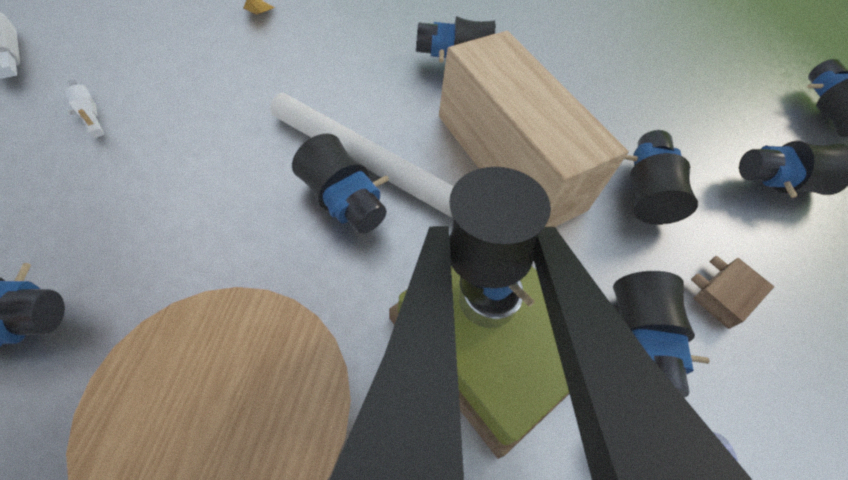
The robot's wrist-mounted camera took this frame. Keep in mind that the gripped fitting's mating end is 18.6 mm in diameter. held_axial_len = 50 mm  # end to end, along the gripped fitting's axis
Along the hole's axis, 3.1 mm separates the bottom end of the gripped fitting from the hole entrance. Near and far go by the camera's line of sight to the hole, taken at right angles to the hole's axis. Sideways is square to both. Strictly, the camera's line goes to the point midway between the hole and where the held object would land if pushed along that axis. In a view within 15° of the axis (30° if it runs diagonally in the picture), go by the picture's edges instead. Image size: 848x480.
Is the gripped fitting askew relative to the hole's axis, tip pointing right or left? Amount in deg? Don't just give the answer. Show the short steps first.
Tip at (482, 285)
50 mm back along its center line: (499, 202)
If it were straight, that would be at (515, 213)
The difference has a component of 18.4 px left
At about 3.37 px/mm, that's 18.4 / 3.37 = 5.5 mm
Its top leans asin(5.5 / 50) = 6° that way, so its tip points right
=> right, 6°
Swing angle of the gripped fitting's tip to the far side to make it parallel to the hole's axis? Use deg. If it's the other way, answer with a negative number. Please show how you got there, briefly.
If it were straight, the gripped fitting would be seen about 28° from end-on
It's seen about 30° from end-on
Its top leans 30 - 28 = 2° to the far side, so its tip points to the near side
=> 2
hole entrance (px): (493, 289)
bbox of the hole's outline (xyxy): [469, 267, 517, 312]
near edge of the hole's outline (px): (484, 309)
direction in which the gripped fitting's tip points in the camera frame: [0.01, 0.58, 0.81]
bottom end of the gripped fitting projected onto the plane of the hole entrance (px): (481, 288)
